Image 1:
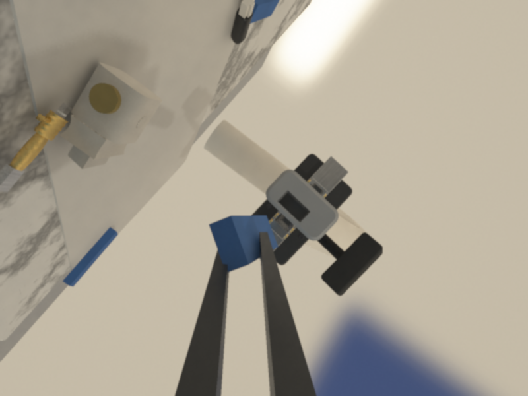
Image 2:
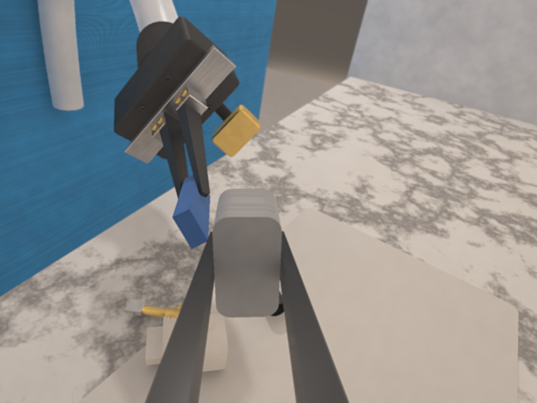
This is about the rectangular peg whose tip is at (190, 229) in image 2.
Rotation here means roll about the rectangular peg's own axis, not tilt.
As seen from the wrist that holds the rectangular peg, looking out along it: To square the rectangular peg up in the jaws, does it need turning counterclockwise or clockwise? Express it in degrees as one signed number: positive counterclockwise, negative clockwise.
-20.8

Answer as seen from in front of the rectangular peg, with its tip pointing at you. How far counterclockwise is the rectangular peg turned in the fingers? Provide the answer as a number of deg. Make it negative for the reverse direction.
-20.8

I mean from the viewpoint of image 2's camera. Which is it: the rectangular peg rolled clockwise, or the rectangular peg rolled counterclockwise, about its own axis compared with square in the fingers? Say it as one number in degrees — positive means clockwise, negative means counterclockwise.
20.8

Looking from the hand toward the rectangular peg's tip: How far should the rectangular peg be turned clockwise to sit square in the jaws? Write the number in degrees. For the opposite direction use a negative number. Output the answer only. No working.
20.8
